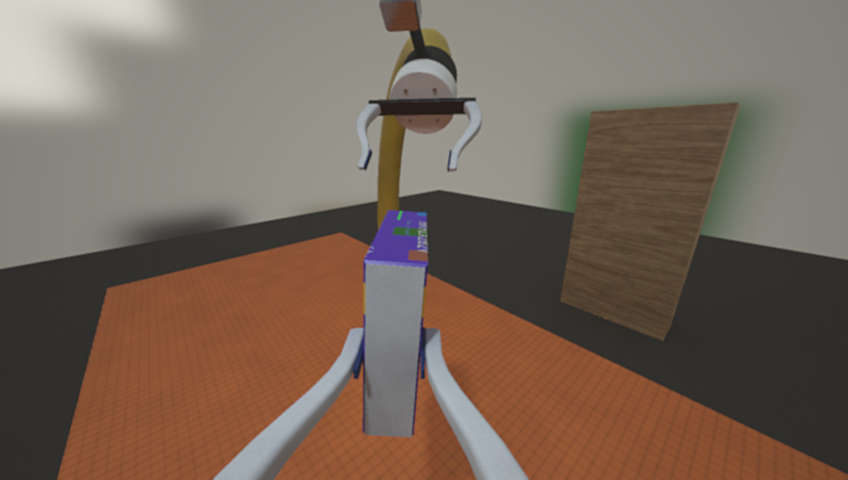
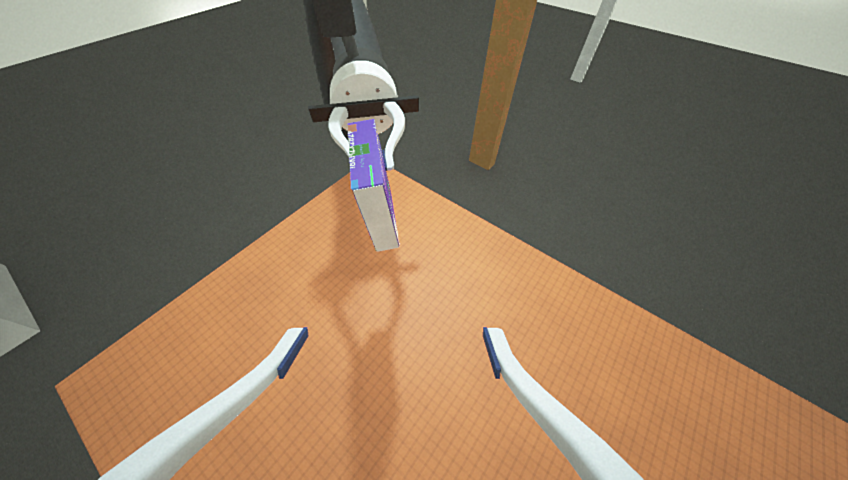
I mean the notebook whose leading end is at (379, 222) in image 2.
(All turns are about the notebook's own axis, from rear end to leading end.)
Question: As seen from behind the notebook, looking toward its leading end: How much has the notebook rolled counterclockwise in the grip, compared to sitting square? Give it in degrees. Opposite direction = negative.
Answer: -4
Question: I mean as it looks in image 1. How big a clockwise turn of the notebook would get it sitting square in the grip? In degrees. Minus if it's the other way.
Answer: -4
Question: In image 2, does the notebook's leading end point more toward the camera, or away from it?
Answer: Toward
